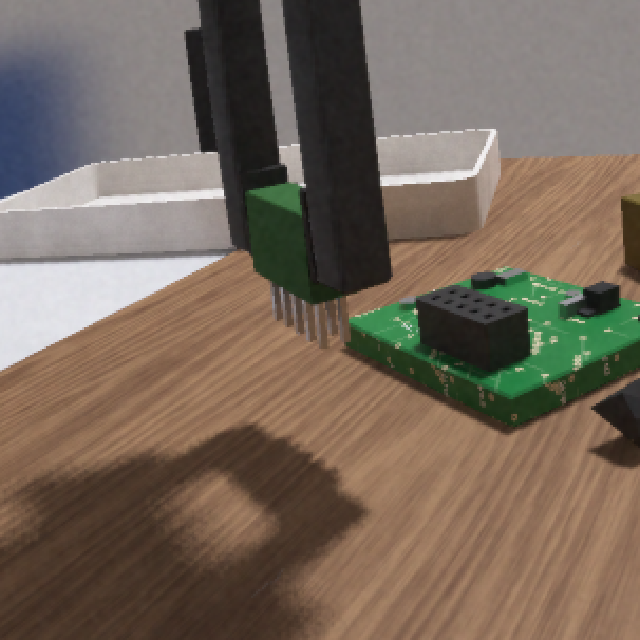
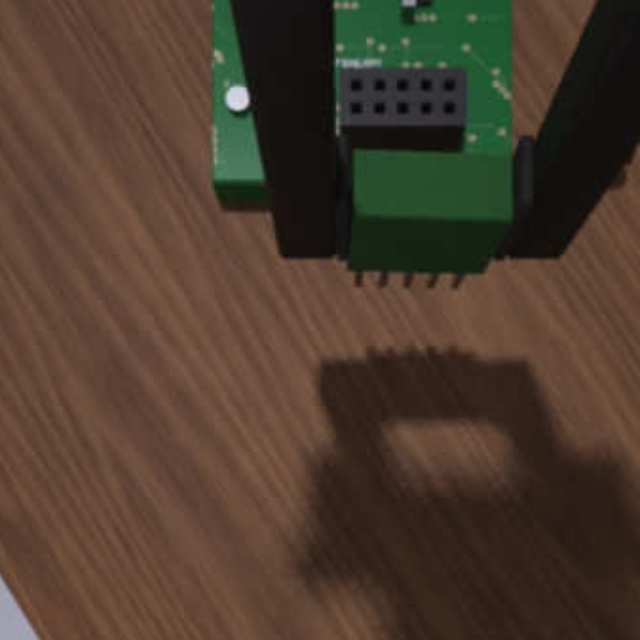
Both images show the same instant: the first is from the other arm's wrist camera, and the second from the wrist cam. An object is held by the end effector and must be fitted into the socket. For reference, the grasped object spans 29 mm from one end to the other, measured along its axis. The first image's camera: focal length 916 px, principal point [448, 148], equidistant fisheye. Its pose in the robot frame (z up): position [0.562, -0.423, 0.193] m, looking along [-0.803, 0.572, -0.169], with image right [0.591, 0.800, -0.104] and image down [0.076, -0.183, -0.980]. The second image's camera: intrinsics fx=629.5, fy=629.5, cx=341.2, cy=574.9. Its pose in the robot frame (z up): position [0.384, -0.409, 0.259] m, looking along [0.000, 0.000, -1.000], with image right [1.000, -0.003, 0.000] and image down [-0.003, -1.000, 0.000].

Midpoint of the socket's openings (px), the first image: [469, 303]
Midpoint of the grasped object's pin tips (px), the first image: [310, 329]
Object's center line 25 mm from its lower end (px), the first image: [298, 215]
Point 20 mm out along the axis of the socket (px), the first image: [460, 220]
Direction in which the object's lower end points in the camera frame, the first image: [0.06, 0.98, 0.20]
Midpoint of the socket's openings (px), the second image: [403, 96]
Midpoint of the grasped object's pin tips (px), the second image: [406, 272]
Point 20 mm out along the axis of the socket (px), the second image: [413, 14]
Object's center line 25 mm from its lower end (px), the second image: [429, 198]
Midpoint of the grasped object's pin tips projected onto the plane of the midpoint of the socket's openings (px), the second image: [403, 285]
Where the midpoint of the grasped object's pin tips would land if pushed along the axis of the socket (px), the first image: [315, 355]
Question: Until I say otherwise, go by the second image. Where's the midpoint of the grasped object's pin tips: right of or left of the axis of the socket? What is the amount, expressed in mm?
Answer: Right, 6.6 mm
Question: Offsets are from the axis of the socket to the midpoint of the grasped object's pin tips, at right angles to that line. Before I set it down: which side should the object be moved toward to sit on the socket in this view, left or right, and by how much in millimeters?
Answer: Left, 6.6 millimeters
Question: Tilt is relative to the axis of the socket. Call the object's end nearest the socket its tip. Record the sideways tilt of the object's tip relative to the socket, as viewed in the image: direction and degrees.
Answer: Left, 3°
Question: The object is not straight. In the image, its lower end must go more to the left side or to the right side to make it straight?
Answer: right
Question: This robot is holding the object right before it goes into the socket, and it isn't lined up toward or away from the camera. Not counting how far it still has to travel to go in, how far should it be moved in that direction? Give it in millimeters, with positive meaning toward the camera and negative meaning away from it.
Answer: -40.7 mm
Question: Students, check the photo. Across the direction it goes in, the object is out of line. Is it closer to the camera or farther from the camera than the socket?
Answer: Closer
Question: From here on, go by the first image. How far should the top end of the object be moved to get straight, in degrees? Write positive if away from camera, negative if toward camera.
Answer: +2°
